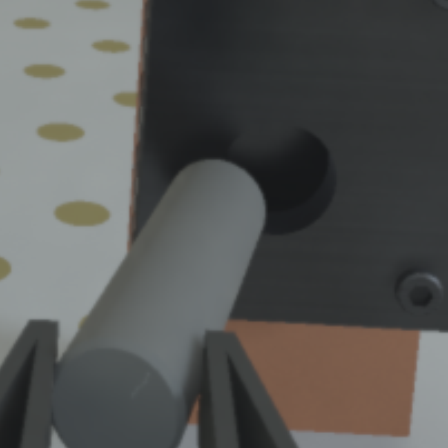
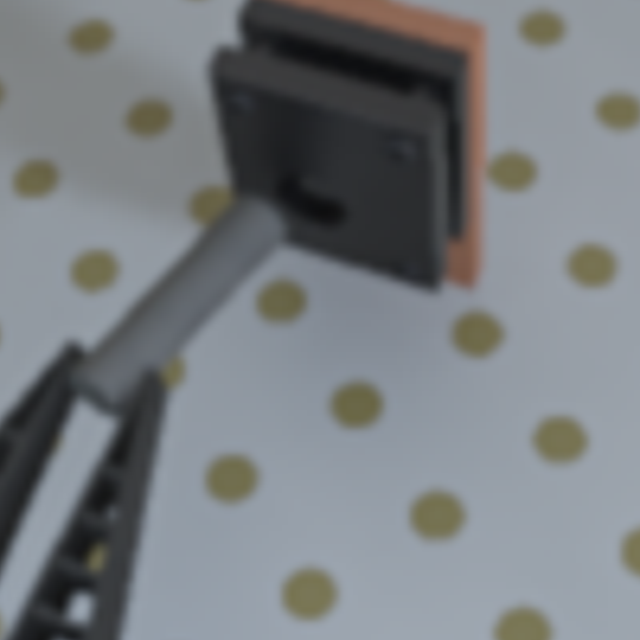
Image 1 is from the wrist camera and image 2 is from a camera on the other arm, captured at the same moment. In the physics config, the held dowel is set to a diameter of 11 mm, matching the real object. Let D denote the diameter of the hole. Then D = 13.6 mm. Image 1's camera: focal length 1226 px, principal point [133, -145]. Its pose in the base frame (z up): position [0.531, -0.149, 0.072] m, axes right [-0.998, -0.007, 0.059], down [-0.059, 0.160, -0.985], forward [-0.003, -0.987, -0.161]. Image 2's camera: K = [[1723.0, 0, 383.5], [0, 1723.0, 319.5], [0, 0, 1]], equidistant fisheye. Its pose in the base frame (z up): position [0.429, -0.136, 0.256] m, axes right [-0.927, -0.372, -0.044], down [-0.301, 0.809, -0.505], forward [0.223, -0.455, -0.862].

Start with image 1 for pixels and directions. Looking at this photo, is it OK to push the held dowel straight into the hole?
Not yet. Swing the held dowel's back end 12° right and 8° away from the camera, pivoting on its leading end. Shift the held dowel 7.3 mm right. Then push it straight in.
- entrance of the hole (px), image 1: [277, 179]
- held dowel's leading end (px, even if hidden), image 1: [216, 206]
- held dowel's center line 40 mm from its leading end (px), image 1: [128, 381]
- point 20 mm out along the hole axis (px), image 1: [299, 265]
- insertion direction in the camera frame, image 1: [0.01, -0.16, 0.99]
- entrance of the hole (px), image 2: [310, 201]
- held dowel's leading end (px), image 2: [262, 216]
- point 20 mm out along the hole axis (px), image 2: [263, 295]
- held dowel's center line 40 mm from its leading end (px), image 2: [111, 377]
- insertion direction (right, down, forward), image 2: [0.37, -0.81, 0.46]
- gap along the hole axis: 4.7 mm
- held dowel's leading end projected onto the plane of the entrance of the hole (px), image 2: [273, 195]
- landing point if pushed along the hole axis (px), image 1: [214, 188]
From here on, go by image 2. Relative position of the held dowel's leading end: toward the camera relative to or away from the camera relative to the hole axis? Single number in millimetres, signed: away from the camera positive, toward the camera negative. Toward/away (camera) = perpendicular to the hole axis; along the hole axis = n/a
+3.8
